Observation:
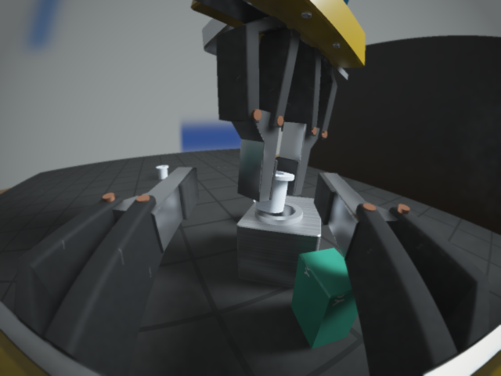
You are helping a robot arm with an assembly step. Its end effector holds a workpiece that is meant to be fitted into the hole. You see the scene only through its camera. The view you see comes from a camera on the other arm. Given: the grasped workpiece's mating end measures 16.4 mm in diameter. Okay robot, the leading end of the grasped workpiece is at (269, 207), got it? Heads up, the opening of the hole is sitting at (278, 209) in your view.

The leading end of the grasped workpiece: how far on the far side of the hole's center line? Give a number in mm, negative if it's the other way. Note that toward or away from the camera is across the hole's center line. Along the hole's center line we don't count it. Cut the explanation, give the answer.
-1.6
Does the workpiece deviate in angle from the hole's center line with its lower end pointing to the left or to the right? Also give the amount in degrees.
Left, 6°
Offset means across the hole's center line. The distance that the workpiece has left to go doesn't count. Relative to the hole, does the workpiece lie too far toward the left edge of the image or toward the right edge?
It lies too far toward the left edge.
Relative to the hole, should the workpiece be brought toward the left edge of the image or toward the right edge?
It should be brought toward the right edge.
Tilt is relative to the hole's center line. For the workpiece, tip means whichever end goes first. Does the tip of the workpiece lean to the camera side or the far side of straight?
It leans to the camera side, by 4°.
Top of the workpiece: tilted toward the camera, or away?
Away
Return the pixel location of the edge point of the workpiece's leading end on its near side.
(268, 212)
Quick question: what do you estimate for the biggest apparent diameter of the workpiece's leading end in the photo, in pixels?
28 px
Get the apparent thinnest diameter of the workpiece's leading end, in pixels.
9 px
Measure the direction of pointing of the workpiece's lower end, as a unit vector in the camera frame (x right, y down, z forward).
[-0.13, 0.96, 0.24]
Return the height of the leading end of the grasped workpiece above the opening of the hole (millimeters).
1.6 mm
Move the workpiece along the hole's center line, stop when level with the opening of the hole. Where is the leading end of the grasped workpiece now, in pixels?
(269, 210)
